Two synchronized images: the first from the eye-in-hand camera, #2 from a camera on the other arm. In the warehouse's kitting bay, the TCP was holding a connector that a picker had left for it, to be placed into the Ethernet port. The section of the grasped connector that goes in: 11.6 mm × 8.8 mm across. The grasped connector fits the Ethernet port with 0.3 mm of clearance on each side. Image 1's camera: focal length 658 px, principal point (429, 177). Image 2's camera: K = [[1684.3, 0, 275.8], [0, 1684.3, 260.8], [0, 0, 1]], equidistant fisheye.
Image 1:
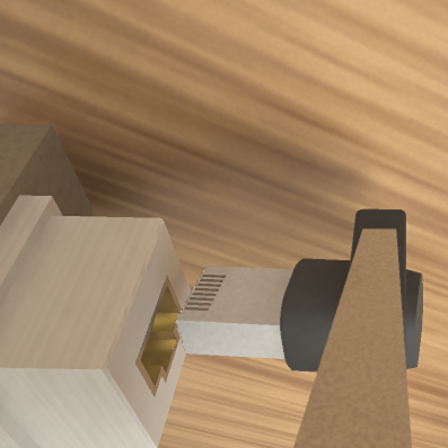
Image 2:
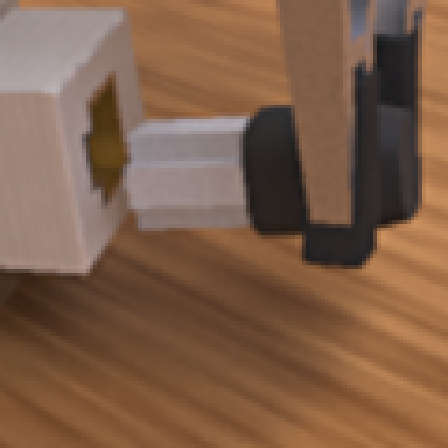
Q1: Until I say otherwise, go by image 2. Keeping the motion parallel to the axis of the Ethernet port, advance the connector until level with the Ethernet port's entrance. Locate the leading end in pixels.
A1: (113, 173)

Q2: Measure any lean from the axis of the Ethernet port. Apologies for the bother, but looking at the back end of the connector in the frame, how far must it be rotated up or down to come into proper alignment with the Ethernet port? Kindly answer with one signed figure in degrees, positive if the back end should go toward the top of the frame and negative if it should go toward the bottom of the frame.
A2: -5°

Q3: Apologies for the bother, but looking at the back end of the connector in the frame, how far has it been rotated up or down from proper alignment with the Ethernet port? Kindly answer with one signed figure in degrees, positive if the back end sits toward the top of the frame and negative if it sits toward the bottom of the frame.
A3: +5°

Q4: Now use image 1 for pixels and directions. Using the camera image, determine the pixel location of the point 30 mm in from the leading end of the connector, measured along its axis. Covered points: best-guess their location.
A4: (396, 318)

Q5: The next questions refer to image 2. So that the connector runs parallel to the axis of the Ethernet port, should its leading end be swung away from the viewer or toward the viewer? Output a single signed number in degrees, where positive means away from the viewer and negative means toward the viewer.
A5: 0

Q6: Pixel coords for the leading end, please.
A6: (141, 175)

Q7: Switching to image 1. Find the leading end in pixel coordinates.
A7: (194, 308)

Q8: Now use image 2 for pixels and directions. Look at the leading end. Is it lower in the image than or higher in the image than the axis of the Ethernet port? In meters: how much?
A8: Lower, 0.0042 m

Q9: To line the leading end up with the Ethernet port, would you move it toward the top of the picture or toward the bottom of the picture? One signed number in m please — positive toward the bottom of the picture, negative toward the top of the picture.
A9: -0.0042

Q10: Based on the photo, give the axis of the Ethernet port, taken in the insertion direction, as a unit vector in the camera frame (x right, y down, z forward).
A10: [-0.95, -0.06, 0.29]

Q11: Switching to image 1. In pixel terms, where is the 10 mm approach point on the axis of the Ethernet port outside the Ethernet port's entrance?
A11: (231, 336)

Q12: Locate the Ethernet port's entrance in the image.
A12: (160, 334)

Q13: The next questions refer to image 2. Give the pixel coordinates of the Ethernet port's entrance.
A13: (108, 139)

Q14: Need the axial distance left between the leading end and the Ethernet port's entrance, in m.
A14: 0.0036 m

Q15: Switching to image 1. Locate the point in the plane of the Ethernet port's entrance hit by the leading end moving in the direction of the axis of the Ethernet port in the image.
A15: (170, 307)

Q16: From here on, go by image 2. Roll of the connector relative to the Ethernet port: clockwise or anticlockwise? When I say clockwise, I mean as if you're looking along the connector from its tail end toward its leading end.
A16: Clockwise

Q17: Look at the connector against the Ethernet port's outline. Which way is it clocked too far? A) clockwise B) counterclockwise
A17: A

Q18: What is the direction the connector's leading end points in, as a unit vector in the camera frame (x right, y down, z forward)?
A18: [-0.96, 0.02, 0.29]

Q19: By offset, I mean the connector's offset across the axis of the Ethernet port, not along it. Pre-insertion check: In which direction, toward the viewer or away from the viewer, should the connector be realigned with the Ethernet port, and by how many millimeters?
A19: Toward the viewer, 2.2 mm

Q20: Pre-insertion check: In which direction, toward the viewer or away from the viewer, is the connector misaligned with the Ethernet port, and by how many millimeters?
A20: Away from the viewer, 2.2 mm

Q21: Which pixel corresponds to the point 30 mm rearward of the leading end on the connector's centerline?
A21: (383, 166)

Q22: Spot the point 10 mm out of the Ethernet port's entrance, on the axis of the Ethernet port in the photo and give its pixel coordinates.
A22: (186, 142)
